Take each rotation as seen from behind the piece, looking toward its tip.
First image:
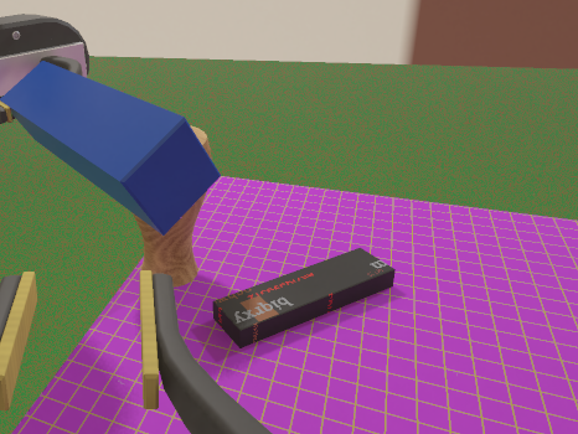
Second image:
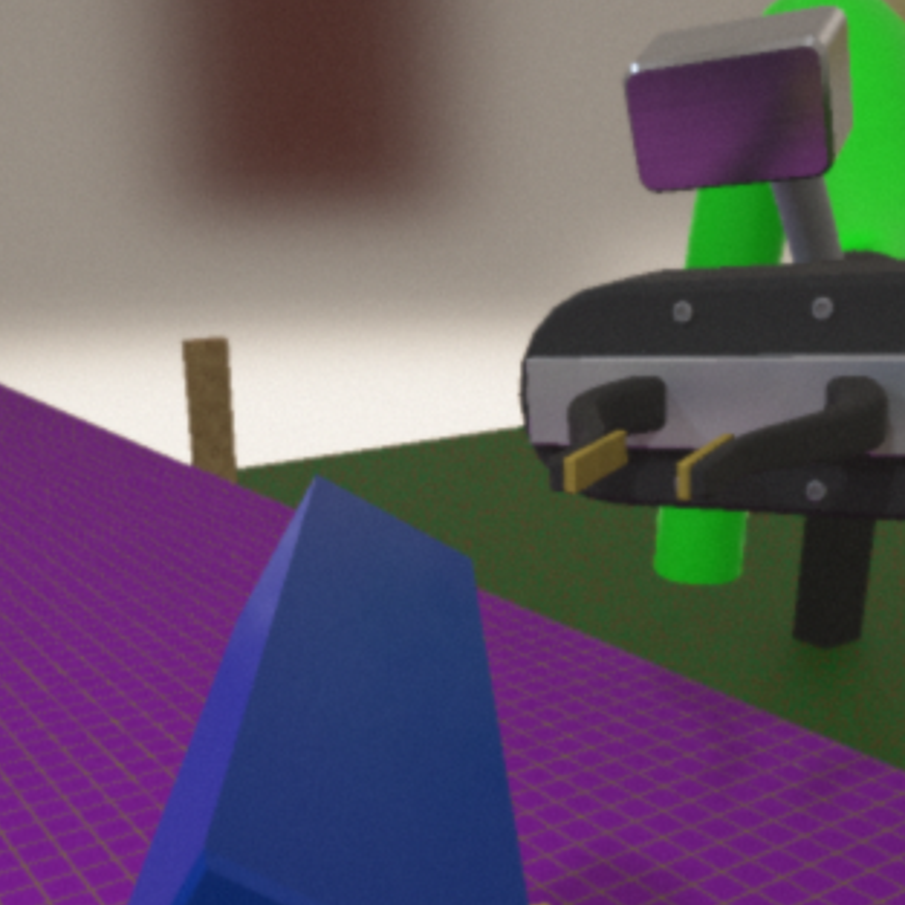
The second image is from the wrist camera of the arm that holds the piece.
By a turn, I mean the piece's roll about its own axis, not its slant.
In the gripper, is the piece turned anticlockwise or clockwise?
Clockwise

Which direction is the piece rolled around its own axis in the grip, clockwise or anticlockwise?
Clockwise
